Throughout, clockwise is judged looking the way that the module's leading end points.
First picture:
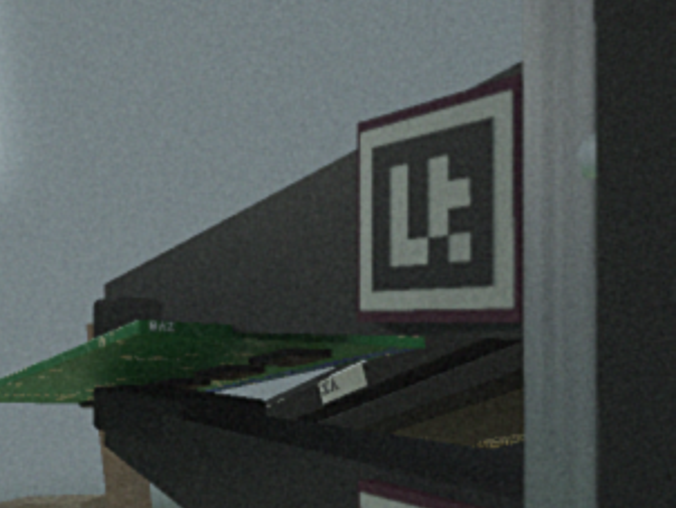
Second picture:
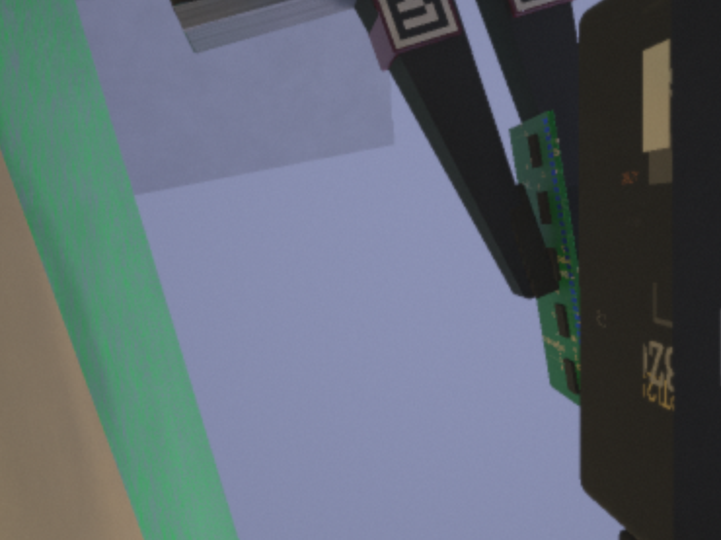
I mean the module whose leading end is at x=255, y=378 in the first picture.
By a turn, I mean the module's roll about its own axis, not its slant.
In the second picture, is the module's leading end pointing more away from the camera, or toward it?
Toward
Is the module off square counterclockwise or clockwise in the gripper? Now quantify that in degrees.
Counterclockwise, 11°
